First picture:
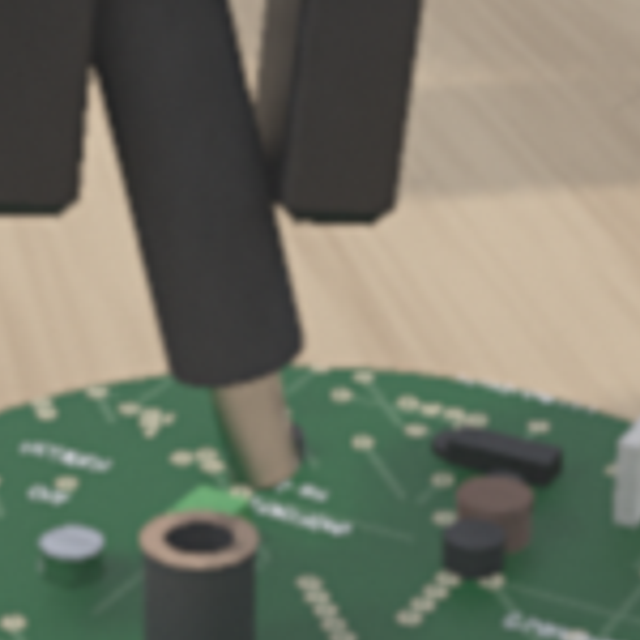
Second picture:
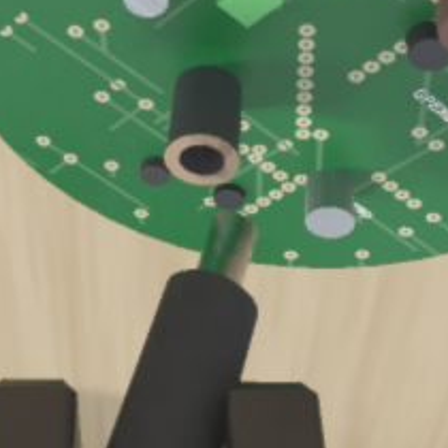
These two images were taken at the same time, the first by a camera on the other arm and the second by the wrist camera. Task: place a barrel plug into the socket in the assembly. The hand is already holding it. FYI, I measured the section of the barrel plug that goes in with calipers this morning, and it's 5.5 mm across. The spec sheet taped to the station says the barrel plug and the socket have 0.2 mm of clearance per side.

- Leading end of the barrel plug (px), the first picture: (265, 478)
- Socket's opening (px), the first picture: (199, 538)
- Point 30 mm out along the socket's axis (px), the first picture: (198, 183)
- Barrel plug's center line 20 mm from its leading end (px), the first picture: (211, 247)
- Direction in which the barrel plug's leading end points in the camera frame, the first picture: [0.22, 0.89, 0.40]
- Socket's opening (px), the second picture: (201, 160)
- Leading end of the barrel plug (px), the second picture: (236, 222)
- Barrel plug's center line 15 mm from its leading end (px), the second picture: (201, 332)
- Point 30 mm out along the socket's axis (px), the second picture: (181, 396)
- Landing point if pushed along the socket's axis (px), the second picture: (238, 179)
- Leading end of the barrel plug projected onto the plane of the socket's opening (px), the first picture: (265, 551)

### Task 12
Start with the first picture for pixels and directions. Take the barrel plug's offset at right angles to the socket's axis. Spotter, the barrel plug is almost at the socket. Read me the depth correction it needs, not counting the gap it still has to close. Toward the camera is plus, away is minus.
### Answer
-2.1 mm

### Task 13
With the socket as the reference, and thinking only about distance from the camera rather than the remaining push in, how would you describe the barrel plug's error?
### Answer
Closer to the camera than the target

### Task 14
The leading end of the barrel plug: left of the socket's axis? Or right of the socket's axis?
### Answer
Right

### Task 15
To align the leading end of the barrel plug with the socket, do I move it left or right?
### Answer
Left

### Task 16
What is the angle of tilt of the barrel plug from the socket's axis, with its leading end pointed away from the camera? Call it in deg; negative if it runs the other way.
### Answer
2

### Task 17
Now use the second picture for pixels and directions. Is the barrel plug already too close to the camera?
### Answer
No

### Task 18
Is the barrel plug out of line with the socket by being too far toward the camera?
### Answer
No
